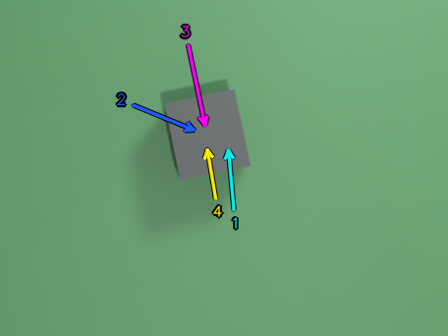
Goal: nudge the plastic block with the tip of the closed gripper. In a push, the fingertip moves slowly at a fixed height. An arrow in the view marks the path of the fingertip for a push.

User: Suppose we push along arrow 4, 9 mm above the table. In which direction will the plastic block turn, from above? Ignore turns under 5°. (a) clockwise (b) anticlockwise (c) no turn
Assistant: c

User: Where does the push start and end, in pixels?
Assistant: From [215, 198] to [207, 149]
